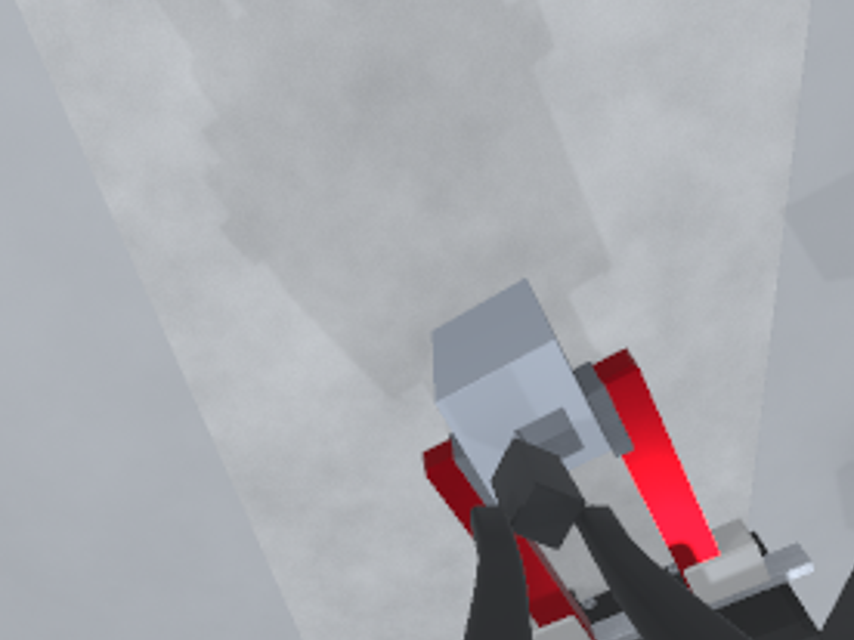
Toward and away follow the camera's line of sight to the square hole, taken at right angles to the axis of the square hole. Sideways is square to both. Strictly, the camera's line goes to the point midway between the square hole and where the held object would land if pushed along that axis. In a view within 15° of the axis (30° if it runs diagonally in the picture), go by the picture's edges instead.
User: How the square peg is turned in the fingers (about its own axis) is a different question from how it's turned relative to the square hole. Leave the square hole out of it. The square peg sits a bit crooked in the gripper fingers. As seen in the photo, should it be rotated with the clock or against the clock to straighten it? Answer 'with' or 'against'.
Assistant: against

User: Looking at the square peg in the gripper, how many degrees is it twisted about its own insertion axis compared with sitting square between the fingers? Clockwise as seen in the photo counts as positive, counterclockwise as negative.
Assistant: 23.1°

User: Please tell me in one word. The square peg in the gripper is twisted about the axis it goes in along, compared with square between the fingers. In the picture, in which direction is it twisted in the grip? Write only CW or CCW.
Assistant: CW

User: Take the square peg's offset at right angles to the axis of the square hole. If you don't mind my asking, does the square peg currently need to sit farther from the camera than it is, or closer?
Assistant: closer

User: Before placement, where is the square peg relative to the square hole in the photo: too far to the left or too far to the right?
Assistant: It's too far to the left.

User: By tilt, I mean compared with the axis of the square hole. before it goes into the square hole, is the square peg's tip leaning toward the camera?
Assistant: no

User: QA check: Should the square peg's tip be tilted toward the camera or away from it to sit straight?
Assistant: The tip should be tilted 6.1° toward the camera.

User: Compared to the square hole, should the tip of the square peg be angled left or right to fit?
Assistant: Right.

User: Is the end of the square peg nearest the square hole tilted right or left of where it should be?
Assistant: left
